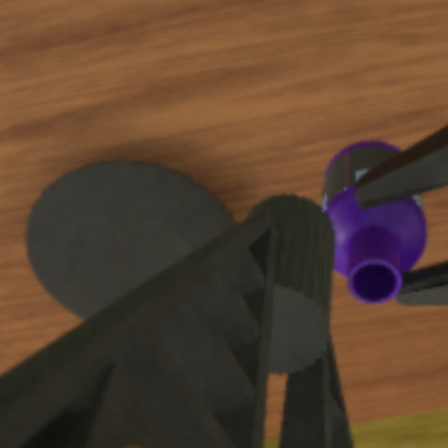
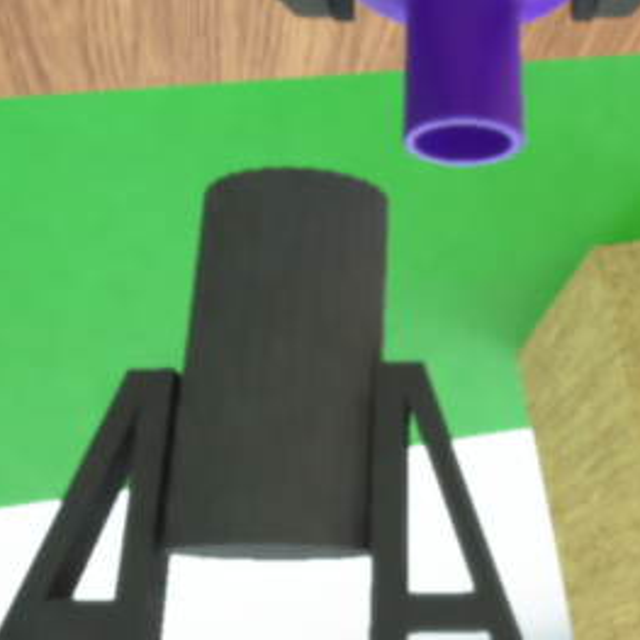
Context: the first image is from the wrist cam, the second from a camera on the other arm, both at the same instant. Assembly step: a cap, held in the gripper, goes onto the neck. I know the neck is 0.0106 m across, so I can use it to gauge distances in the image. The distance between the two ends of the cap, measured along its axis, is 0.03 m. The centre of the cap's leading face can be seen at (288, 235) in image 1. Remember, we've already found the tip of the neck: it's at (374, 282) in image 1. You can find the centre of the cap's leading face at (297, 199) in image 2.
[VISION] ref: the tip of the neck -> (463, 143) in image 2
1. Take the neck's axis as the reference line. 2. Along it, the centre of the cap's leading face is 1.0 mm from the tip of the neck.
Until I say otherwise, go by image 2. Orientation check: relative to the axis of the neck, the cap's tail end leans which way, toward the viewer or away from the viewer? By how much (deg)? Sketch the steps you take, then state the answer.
Leading end at (297, 199)
30 mm back along its center line: (269, 553)
If it were straight, that would be at (269, 553)
The difference has a component of 0.0 px toward the viewer
At about 1.28 px/mm, that's 0.0 / 1.28 = 0.0 mm
Its tail end leans asin(0.0 / 30) = 0° that way
Final answer: 0 deg
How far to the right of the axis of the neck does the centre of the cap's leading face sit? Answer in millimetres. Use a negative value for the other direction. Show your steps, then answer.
Leading end at (297, 199), neck at (463, 143)
Gap along the axis ≈ 1.0 mm
Pushed straight on, it lands at (297, 189)
Its miss has a component of 162.7 px to the left
Scale that way ≈ 10.96 px/mm
Offset = 162.7 / 10.96 = 14.8 mm
Final answer: -14.8
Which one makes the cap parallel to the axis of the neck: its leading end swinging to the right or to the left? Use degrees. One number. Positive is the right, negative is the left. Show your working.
Leading end at (297, 199)
30 mm back along its center line: (269, 553)
If it were straight, that would be at (269, 553)
The difference has a component of 0.0 px to the right
At about 12.33 px/mm, that's 0.0 / 12.33 = 0.0 mm
Its tail end leans asin(0.0 / 30) = 0° that way
Final answer: 0
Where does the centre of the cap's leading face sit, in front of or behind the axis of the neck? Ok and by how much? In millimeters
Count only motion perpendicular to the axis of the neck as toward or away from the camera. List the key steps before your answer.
Image 2: leading end at (297, 199), neck at (463, 143)
Image 1: leading end at (288, 235), neck at (374, 282)
Let g be the gap along the axis, d the offset away from image 2's camera, and s the offset to the right in image 2
s ≈ -14.8 mm
In image 2 it looks 5.3 mm out along the axis: 0.93 g + 0.38 d + 0.03 s = 5.3
In image 1 it looks -15.6 mm across the axis (right is positive): -0.98 d + 0.22 s = -15.6
Solving: g = 1.0 mm, d = 12.6 mm
Final answer: behind, 12.6 mm
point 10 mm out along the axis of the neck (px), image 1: (375, 312)
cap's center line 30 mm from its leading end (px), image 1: (272, 331)
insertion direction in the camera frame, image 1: [0.03, -0.46, 0.89]
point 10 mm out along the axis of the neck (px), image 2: (463, 257)
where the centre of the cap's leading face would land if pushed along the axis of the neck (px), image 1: (289, 232)
